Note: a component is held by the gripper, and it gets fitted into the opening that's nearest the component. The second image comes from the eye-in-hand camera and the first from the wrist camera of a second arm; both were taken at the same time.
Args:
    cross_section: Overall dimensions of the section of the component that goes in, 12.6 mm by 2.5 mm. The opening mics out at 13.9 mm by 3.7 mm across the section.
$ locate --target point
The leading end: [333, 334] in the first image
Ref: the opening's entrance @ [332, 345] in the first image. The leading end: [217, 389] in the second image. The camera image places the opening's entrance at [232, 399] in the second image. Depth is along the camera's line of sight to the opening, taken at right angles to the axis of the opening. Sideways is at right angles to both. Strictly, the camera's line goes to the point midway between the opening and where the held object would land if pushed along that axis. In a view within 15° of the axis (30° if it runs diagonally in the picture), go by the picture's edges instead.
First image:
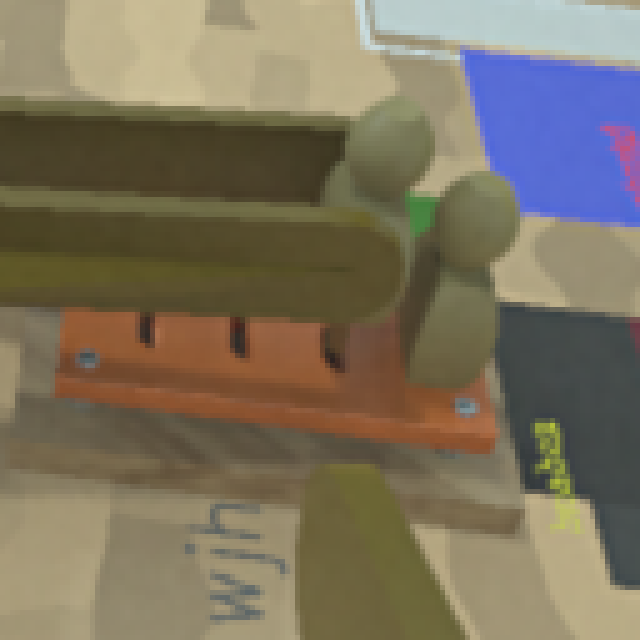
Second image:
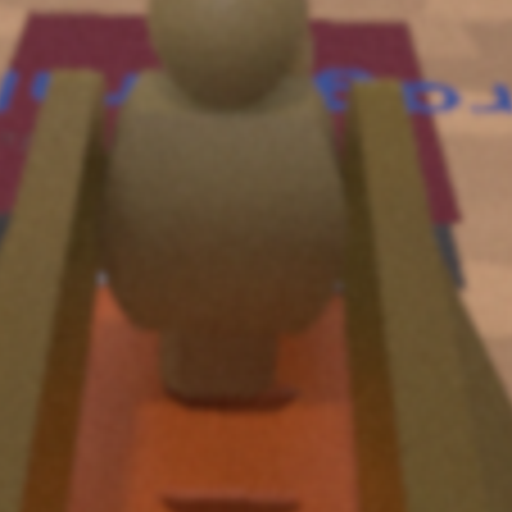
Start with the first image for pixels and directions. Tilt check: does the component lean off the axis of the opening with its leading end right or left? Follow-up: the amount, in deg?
0.0 degrees

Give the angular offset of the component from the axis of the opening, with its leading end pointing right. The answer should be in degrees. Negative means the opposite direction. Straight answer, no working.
0.0

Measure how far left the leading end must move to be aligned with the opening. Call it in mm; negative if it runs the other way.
0

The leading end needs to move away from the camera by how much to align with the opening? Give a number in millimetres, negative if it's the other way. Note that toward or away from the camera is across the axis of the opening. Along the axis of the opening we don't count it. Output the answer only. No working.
-2

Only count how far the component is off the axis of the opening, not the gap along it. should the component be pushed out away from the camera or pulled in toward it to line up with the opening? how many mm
pulled in toward the camera, 2 mm
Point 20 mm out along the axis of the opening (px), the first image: [357, 264]
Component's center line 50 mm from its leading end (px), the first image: [399, 115]
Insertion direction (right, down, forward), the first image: [-0.06, 0.76, 0.65]
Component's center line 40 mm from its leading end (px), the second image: [227, 43]
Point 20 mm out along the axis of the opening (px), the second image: [237, 239]
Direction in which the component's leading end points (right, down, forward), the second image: [-0.03, 0.95, 0.31]
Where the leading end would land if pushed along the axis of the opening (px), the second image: [217, 398]
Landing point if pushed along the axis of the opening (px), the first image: [332, 339]

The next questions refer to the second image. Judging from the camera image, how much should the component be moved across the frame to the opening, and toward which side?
2 mm toward the right

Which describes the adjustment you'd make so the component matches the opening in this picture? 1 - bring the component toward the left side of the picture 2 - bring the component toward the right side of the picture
2
